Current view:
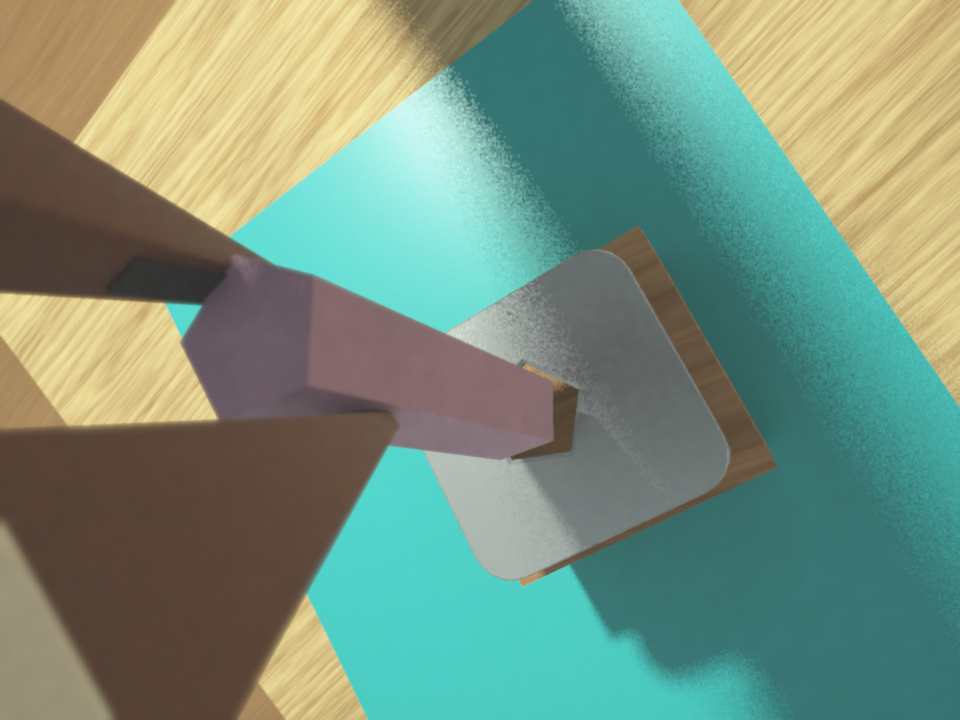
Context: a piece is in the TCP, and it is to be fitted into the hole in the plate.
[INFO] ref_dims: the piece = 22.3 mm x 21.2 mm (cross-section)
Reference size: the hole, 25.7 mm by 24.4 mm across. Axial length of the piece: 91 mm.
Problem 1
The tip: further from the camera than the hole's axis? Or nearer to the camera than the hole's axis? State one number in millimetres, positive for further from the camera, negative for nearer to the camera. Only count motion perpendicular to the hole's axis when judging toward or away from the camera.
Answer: -0.3
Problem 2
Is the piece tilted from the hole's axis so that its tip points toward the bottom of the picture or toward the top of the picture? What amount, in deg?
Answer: Down, 10.1°
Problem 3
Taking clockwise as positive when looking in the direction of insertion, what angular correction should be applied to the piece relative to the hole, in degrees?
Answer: 10.4°
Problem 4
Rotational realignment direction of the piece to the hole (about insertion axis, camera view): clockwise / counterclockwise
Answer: clockwise
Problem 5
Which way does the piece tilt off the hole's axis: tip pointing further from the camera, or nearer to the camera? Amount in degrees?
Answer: Nearer, 3.7°
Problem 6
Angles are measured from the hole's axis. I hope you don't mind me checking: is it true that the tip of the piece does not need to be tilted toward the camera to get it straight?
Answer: Yes
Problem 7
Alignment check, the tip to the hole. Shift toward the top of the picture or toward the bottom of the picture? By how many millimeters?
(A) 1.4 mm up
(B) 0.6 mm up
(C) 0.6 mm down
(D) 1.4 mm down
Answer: D
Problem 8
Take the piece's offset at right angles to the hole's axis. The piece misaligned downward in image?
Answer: No
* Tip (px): (514, 412)
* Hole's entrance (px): (532, 414)
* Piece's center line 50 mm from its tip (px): (410, 382)
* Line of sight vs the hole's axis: 15.1°
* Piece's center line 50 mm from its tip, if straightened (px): (434, 428)
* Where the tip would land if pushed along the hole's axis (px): (532, 408)
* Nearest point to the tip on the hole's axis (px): (514, 418)
